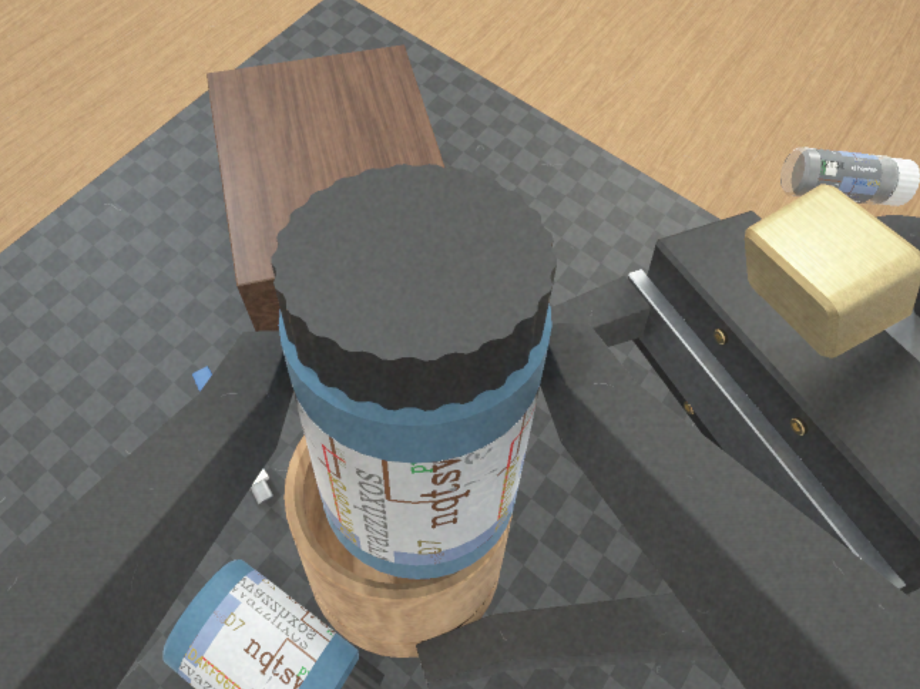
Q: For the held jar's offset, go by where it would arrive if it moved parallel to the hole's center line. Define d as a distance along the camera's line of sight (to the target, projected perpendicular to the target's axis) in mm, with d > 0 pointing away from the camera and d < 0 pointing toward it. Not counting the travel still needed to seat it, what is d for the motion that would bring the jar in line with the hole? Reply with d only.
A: 4.4
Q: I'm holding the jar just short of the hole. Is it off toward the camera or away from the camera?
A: It's off toward the camera.
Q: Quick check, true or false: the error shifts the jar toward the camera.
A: True
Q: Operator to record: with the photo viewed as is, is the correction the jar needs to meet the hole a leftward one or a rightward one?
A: Leftward
